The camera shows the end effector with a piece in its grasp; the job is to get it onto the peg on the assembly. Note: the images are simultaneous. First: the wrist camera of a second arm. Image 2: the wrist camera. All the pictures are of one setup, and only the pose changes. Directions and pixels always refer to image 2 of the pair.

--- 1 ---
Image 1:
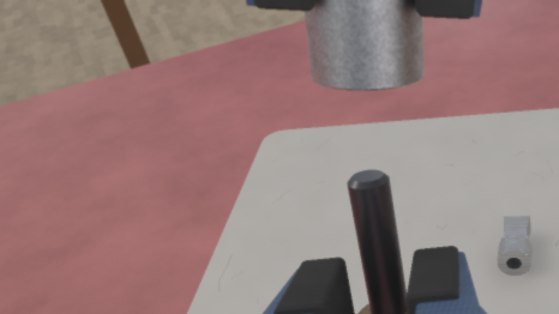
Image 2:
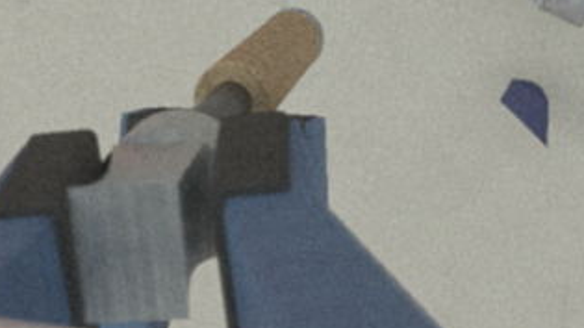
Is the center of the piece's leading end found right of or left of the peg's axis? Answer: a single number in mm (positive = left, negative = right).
-2.8

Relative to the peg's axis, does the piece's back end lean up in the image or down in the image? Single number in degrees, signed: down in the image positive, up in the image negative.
-2

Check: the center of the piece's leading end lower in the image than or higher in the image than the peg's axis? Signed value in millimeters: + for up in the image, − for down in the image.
-0.4
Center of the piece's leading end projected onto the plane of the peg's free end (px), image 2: (210, 145)
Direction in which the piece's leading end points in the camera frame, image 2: [0.06, -0.25, 0.97]

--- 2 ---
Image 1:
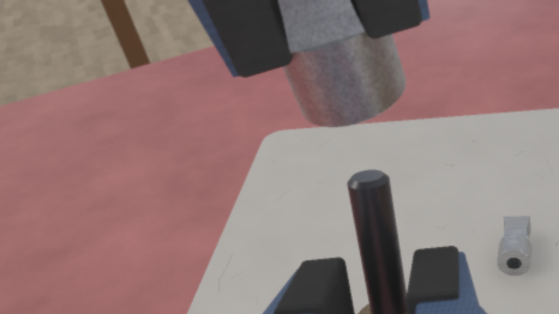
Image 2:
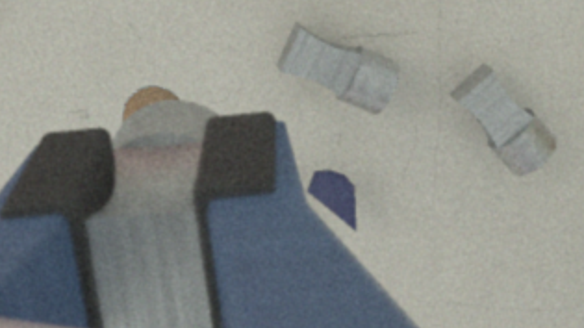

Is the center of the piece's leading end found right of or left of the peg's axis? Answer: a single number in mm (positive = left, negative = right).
0.2

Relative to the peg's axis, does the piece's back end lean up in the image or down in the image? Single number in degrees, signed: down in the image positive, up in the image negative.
15

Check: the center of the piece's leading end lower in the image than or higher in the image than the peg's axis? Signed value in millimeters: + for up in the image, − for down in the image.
1.2
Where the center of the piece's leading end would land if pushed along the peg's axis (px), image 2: (172, 153)
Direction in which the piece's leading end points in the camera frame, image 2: [-0.02, -0.38, 0.92]

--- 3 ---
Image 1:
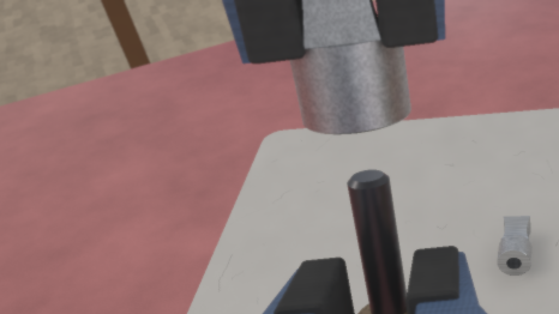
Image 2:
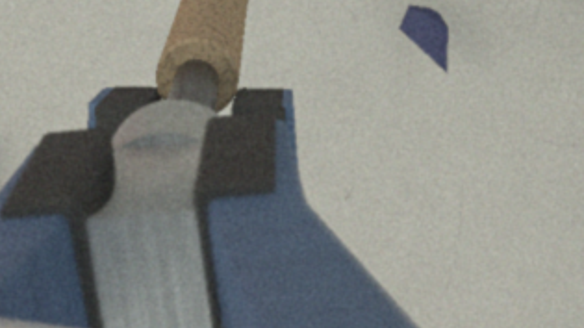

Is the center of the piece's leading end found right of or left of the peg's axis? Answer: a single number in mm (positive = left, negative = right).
0.0

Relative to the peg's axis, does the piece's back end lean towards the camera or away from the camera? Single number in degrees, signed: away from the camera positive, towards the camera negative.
0

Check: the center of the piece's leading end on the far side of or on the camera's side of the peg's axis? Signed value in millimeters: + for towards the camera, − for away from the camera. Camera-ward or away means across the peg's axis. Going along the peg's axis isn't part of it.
0.0
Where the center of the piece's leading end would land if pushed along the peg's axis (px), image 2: (183, 137)
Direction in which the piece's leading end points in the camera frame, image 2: [-0.02, -0.38, 0.92]

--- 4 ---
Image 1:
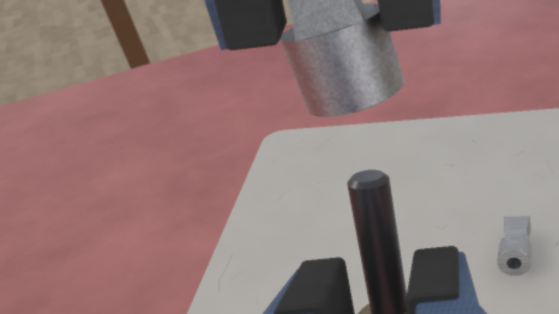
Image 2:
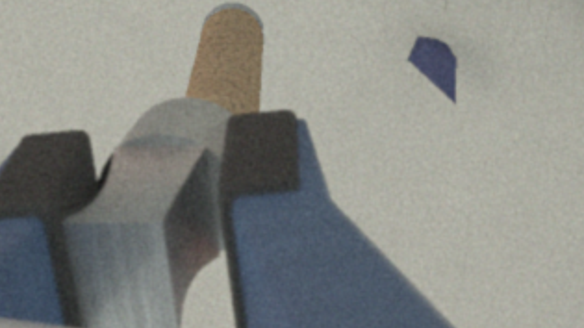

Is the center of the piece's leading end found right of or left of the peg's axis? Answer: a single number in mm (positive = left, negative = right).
3.0

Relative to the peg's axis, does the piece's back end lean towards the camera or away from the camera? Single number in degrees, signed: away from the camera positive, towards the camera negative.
4

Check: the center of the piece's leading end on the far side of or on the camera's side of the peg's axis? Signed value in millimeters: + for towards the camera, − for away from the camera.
10.1
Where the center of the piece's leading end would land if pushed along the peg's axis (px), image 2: (198, 133)
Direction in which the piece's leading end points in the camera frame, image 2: [0.14, -0.41, 0.90]

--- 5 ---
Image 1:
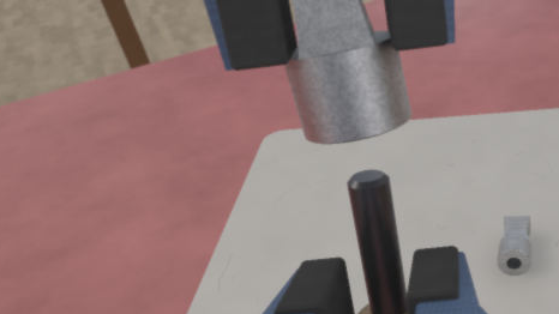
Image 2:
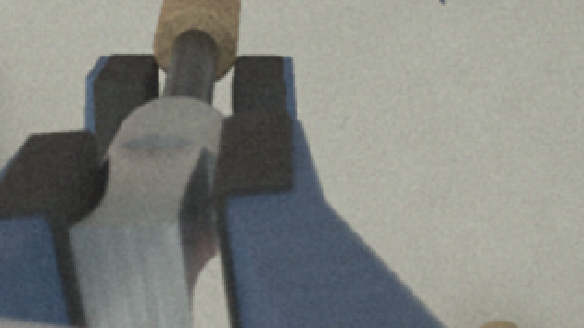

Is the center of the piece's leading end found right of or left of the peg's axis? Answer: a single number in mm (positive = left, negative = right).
-0.4

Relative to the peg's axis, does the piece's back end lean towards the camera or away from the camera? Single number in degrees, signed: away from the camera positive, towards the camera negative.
-2

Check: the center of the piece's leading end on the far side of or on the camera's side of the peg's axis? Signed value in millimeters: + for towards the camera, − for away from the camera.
-1.4
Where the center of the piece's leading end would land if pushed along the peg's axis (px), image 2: (185, 130)
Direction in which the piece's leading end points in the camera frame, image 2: [0.05, -0.43, 0.90]

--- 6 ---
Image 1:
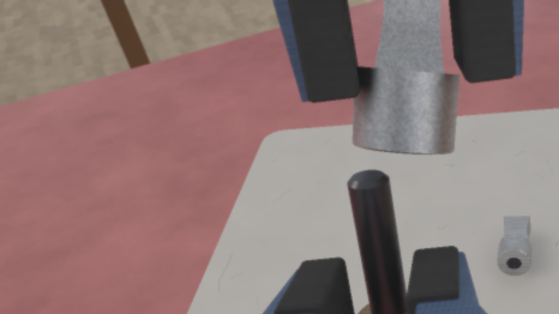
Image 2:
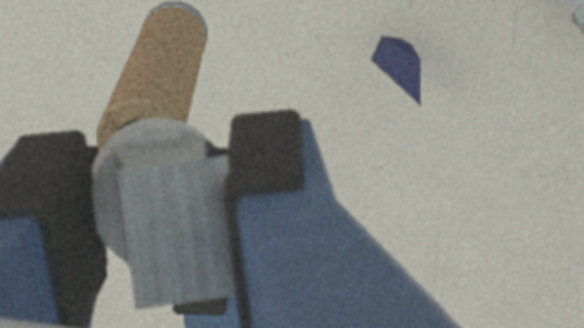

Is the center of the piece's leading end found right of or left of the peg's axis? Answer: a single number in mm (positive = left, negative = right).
-4.6

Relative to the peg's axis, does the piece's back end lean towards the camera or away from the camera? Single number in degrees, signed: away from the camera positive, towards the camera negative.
-16

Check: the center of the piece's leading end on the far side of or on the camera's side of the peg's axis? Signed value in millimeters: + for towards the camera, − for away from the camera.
6.6
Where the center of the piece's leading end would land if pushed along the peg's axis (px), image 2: (160, 177)
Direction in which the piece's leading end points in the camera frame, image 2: [-0.19, -0.15, 0.97]
